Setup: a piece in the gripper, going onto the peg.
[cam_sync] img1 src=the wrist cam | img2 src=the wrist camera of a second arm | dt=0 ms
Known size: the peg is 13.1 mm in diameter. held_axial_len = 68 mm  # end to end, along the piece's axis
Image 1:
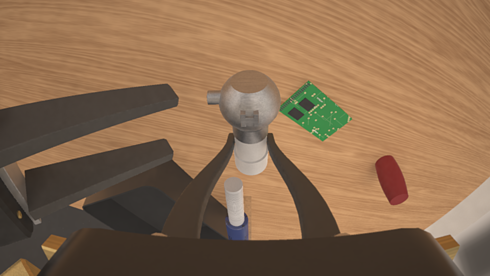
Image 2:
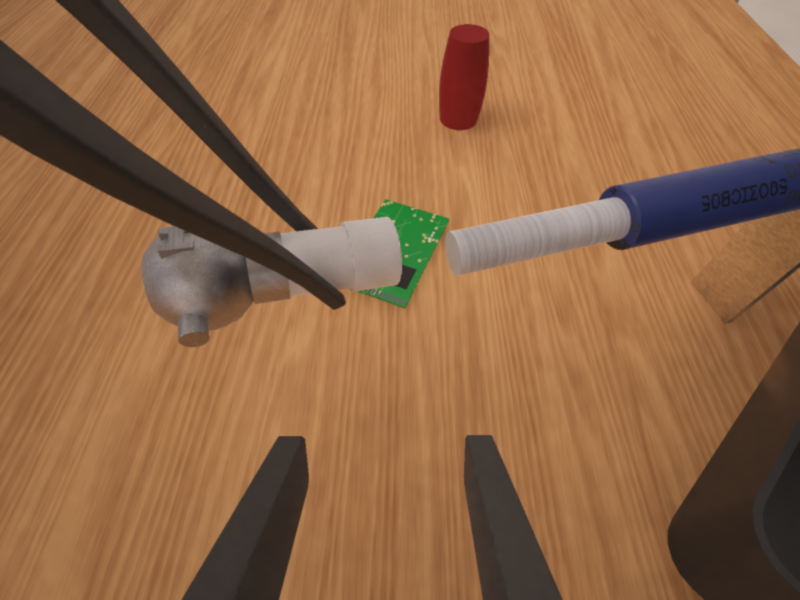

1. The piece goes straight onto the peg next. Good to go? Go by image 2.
Not yet. Tilt the piece's rear end 4.1° toward the bottom of the picture and 6.4° away from the viewer, pivoting on its leading end. Move the piece 4.7 mm toward the bottom of the picture and 14.1 mm toward the viewer. Then push it straight on.
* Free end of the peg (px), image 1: (233, 184)
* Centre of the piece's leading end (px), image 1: (251, 161)
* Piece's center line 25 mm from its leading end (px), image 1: (250, 138)
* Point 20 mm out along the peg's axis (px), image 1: (231, 166)
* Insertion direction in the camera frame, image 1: [0.02, 0.71, 0.70]
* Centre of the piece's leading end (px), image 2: (391, 251)
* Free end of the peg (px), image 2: (452, 254)
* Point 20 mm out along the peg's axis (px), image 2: (386, 268)
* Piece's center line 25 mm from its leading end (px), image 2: (312, 261)
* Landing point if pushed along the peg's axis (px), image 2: (437, 241)
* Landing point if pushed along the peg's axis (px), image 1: (251, 175)
